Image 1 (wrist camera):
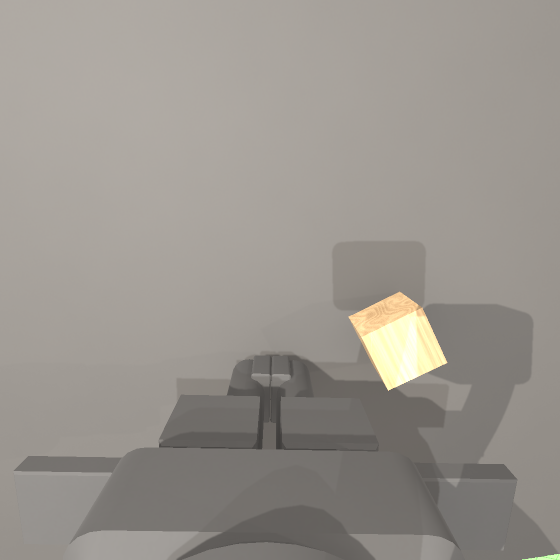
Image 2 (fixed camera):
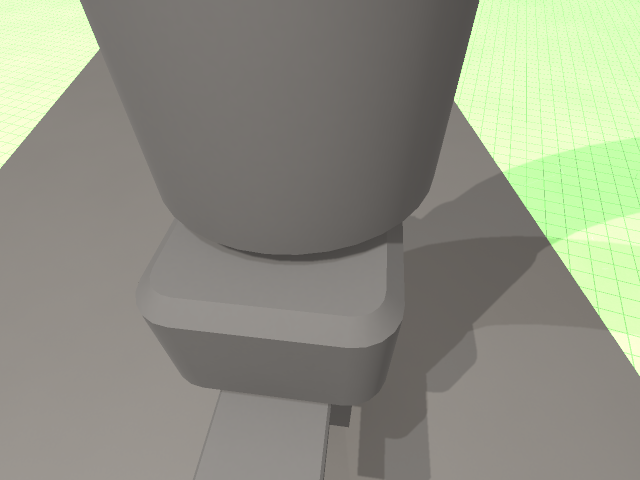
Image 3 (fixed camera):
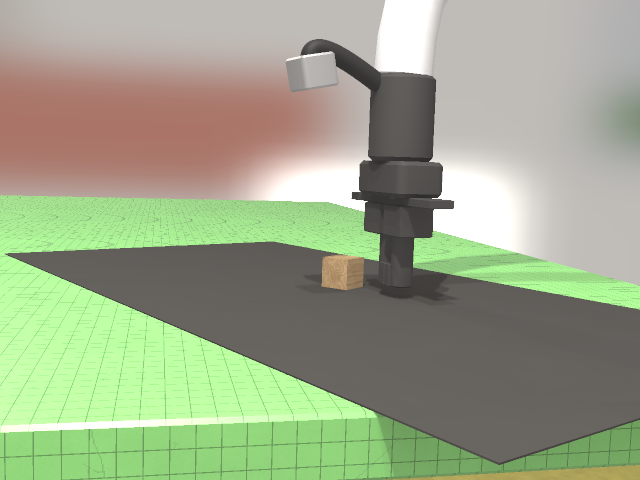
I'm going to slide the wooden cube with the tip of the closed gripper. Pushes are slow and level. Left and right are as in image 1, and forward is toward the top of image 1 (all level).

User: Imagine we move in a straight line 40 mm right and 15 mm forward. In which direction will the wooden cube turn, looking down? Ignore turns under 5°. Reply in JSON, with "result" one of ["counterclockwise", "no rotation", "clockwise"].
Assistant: {"result": "no rotation"}
